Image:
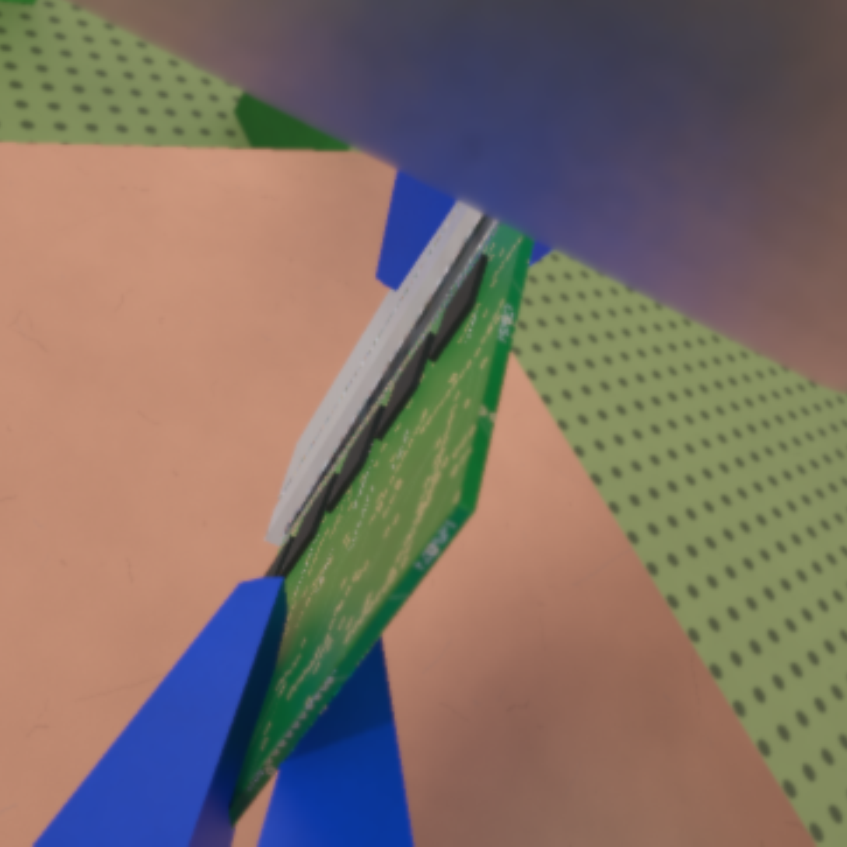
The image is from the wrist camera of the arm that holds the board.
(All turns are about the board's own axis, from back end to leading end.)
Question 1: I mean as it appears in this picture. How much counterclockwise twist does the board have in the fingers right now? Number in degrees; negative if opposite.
-31
